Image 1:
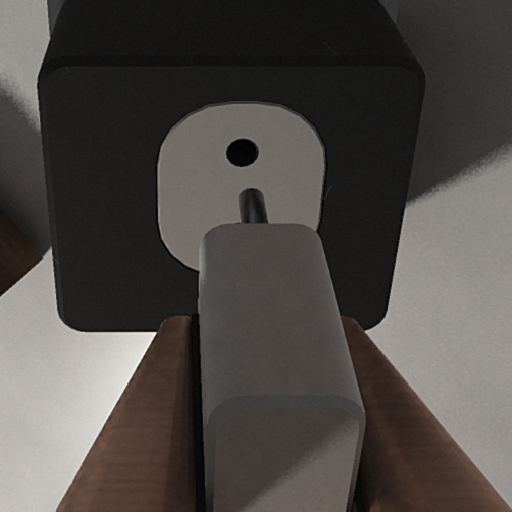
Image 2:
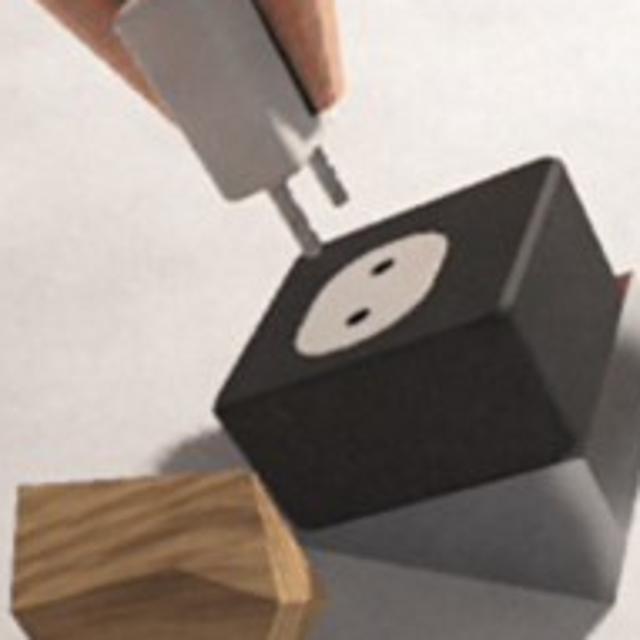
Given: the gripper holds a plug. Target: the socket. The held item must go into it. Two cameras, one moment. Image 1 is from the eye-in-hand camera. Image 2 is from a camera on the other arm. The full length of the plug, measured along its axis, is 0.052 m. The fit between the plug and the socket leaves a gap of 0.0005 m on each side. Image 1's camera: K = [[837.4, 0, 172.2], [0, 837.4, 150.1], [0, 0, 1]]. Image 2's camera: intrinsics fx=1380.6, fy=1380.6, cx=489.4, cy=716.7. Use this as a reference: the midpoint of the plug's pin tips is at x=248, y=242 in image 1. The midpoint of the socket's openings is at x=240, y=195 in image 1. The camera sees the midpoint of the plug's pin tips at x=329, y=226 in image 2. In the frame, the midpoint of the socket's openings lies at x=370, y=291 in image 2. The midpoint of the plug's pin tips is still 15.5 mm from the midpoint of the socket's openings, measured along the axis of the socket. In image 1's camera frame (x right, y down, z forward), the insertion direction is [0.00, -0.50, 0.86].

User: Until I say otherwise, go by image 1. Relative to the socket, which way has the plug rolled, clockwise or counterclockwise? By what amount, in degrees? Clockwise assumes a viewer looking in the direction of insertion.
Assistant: 0 deg

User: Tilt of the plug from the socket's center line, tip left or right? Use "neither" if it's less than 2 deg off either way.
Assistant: neither

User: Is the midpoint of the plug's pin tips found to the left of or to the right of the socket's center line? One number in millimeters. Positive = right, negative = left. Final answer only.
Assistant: 0

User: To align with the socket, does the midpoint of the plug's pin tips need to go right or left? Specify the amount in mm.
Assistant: 0 mm

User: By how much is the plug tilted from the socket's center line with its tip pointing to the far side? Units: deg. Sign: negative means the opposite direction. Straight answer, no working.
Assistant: 0
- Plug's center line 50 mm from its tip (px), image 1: x=279, y=483
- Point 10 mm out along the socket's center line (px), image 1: x=244, y=225
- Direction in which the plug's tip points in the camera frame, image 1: [0.00, -0.50, 0.86]
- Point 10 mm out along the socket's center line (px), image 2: x=345, y=249
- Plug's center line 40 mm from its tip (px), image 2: x=214, y=32
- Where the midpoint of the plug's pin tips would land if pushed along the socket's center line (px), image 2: x=368, y=293
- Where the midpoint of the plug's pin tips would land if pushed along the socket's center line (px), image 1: x=242, y=193
